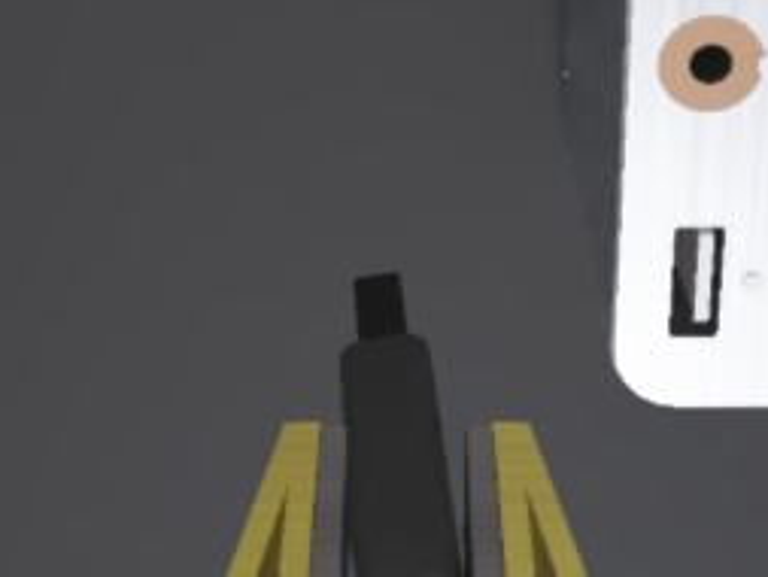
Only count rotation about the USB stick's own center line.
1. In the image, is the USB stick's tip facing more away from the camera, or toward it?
away

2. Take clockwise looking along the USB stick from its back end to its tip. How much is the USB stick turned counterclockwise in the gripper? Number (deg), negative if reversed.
7

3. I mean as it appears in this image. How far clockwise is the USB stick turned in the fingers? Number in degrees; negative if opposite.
-7
